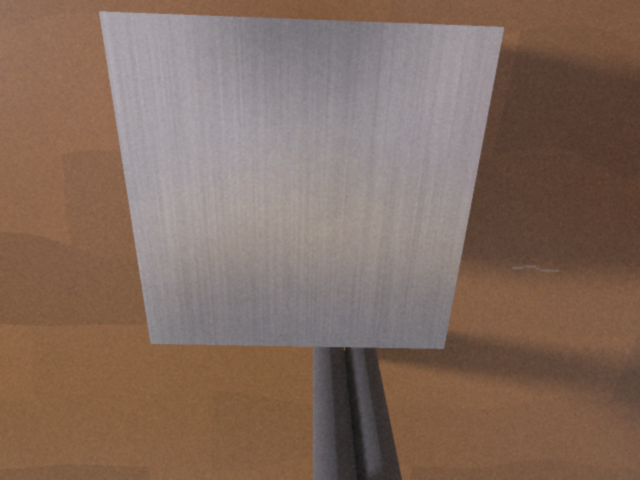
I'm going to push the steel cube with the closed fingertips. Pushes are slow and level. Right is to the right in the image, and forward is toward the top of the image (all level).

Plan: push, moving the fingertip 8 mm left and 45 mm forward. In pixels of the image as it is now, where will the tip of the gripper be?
(312, 185)

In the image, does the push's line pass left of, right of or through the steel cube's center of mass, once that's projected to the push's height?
Through it

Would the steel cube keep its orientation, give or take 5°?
Yes.
